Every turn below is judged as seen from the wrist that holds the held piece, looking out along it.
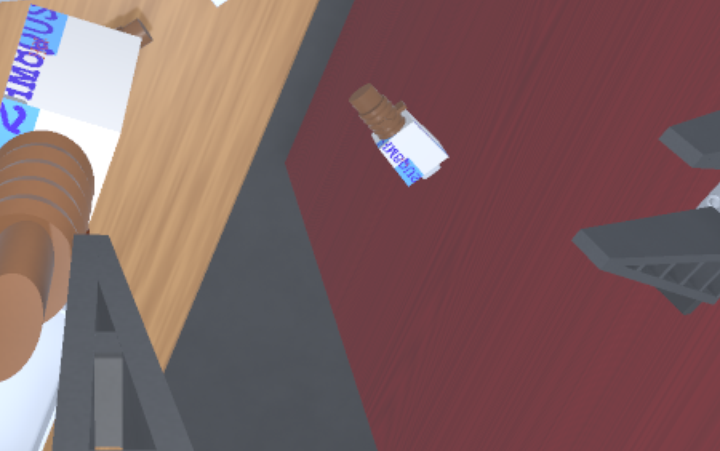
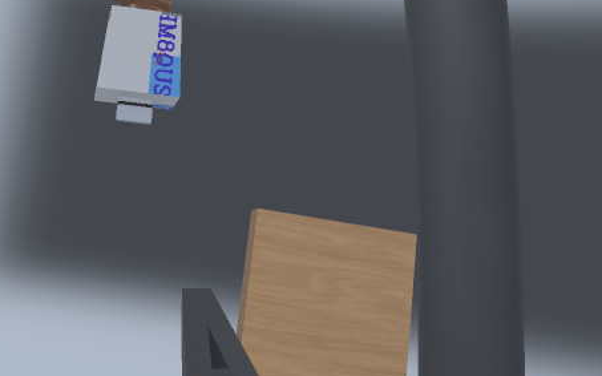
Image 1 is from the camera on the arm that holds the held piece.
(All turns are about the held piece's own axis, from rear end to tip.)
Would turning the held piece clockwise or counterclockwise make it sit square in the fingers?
counterclockwise
